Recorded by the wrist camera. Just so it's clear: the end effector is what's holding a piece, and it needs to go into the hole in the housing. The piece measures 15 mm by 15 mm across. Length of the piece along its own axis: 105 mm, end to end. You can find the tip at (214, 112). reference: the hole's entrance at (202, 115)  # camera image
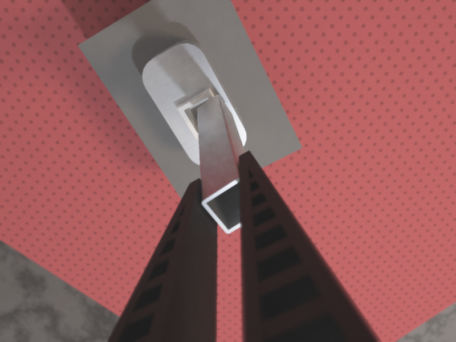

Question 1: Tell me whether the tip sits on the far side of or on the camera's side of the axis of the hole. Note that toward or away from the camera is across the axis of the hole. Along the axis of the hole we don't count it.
camera's side

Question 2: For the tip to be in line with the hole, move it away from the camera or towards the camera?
away

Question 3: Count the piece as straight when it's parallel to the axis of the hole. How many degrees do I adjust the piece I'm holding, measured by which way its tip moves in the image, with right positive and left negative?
3°

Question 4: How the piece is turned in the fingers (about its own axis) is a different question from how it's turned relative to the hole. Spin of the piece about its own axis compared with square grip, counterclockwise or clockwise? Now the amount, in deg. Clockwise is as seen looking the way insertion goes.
counterclockwise, 3°
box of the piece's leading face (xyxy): [196, 93, 233, 129]
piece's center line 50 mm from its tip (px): (221, 143)
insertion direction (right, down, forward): [-0.04, -0.41, 0.91]
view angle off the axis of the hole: 16°
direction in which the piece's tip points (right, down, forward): [-0.09, -0.42, 0.90]
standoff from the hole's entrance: 5.5 mm
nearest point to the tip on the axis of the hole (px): (202, 118)
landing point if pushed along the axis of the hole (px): (214, 109)
